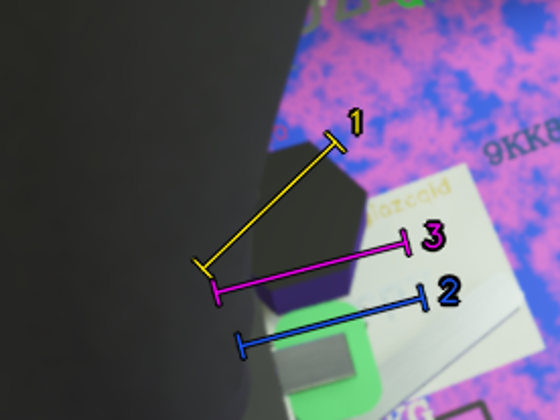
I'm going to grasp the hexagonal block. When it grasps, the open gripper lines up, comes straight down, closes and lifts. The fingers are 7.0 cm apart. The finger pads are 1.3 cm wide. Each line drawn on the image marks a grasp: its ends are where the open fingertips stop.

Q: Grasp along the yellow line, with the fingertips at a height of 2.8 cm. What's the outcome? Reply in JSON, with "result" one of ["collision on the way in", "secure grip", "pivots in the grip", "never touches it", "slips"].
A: {"result": "secure grip"}
